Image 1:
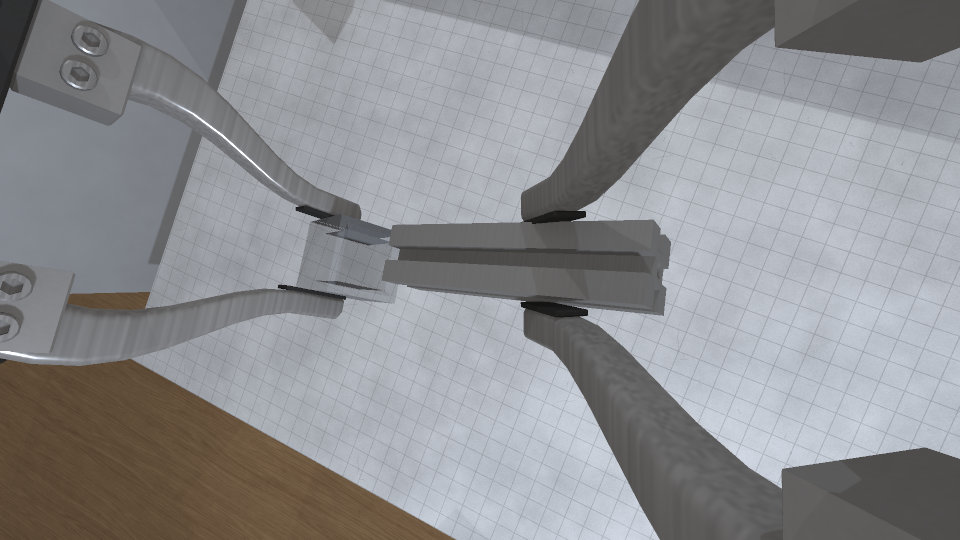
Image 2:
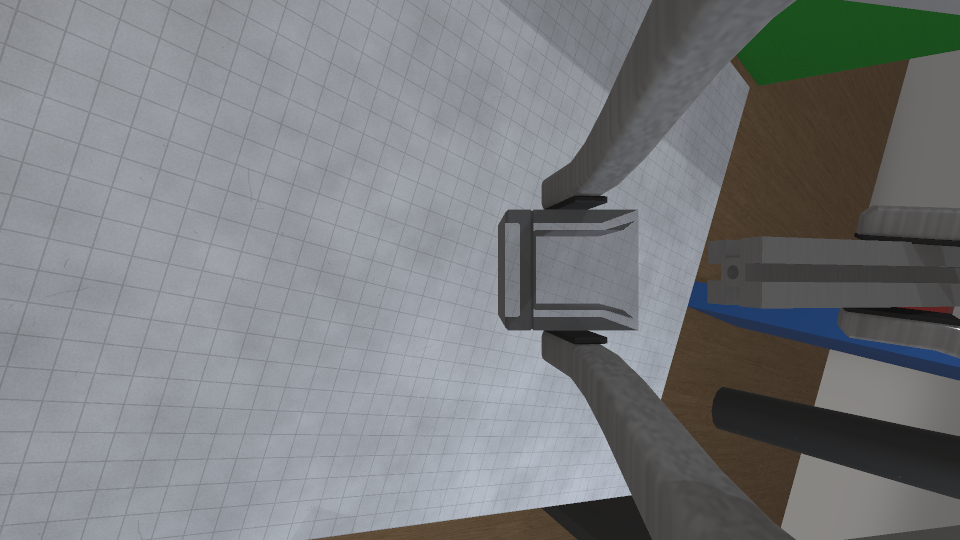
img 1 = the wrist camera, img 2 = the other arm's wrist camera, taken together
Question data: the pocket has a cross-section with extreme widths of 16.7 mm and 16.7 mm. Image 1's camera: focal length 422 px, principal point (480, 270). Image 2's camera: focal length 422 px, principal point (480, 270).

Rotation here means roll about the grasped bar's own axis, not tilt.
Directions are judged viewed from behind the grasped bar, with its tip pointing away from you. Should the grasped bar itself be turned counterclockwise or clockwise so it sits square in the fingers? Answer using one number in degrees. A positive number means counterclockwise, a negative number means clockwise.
13
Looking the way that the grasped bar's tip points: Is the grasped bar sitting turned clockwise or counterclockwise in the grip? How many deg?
13 deg clockwise
